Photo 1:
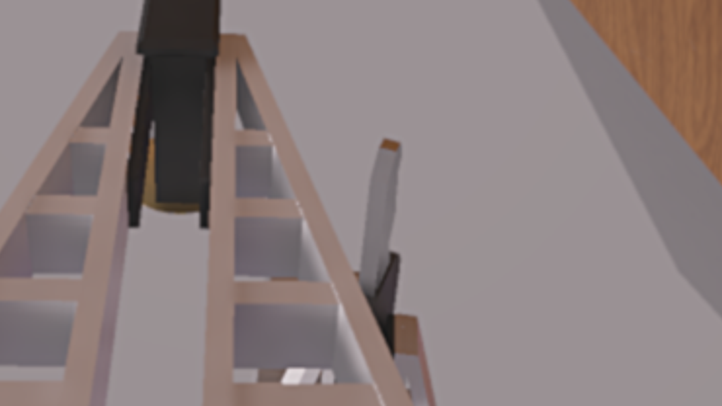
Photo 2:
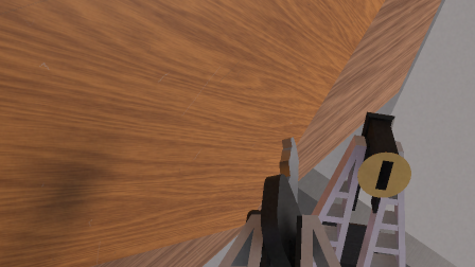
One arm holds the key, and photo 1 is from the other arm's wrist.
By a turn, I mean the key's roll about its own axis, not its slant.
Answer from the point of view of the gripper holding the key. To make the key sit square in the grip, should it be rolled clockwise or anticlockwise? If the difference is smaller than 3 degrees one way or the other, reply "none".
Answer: clockwise
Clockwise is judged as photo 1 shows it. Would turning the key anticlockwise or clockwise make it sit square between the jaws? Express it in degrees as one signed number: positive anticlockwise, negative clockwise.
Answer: +15
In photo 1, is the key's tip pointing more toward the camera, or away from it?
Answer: toward
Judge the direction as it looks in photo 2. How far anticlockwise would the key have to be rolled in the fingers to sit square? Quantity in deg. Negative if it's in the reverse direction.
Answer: -15
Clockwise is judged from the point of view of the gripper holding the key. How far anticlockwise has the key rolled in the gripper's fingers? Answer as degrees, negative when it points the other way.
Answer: +15
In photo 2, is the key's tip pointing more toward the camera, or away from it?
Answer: away
